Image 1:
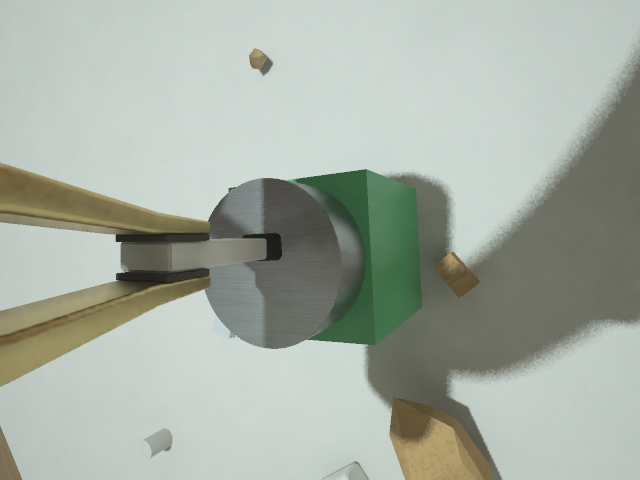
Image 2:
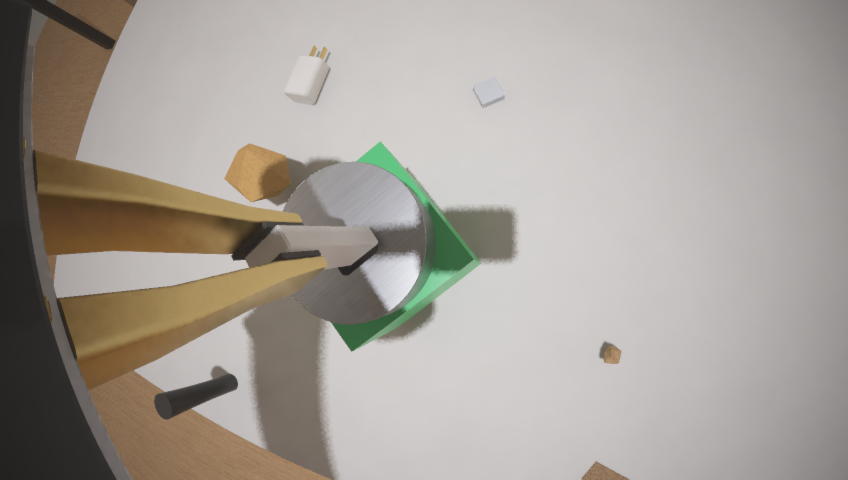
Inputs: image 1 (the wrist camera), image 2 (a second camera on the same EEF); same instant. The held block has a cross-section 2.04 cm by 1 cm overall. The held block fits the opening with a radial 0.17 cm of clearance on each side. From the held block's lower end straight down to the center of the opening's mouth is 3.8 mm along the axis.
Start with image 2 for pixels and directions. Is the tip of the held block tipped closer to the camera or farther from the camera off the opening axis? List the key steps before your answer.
If it were straight, the held block would be seen about 21° from end-on
It's seen about 28° from end-on
Its back end leans 28 - 21 = 7° farther from the camera, so its tip points closer to the camera
Answer: Closer

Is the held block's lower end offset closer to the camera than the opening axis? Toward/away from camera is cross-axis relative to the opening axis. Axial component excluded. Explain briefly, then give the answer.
Image 2: tip at (359, 246), opening at (354, 253)
Image 1: tip at (248, 248), opening at (261, 247)
Let g be the gap along the axis, d the offset away from image 2's camera, and s the offset downward in image 2
s ≈ -3.8 mm
In image 2 it looks -1.7 mm out along the axis: 0.36 g + 0.93 d + 0.03 s = -1.7
In image 1 it looks 6.2 mm out along the axis: 0.59 g - 0.55 d - 0.6 s = 6.2
Solving: g = 3.7 mm, d = -3.1 mm
Answer: Yes

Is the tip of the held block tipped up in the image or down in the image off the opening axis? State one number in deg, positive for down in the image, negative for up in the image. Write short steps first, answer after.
Tip at (359, 246)
50 mm back along its center line: (298, 250)
If it were straight, that would be at (313, 237)
The difference has a component of 15.5 px down in the image
At about 2.68 px/mm, that's 15.5 / 2.68 = 5.8 mm
Its back end leans asin(5.8 / 50) = 7° that way, so its tip points up in the image
Answer: -7

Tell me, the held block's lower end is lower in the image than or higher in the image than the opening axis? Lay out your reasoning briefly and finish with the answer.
Tip at (359, 246), opening at (354, 253)
Gap along the axis ≈ 3.8 mm
Pushed straight in, it lands at (361, 246)
Its miss has a component of 7.5 px up in the image
Scale that way ≈ 2.0 px/mm
Offset = 7.5 / 2.0 = 3.8 mm
Answer: Higher

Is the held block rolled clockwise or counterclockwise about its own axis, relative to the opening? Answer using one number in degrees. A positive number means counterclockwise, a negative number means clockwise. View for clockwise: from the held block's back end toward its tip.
-3

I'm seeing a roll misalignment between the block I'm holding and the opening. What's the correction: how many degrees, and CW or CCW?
3° CCW

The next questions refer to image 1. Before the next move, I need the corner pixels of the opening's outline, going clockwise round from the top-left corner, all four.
(241, 234), (280, 232), (282, 260), (242, 261)

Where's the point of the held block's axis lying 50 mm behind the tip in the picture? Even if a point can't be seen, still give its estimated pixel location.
(182, 254)

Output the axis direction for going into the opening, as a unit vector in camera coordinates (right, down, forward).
[0.46, -0.03, 0.89]

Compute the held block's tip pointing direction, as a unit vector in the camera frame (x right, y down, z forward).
[0.31, -0.02, 0.95]

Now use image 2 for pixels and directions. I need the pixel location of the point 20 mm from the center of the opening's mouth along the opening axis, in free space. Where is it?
(339, 251)

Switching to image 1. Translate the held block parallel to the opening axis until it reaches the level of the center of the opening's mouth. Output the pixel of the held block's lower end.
(253, 248)

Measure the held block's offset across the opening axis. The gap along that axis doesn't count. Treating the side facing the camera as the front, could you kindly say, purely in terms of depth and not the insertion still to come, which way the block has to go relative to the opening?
Toward the front

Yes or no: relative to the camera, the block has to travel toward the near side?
Yes
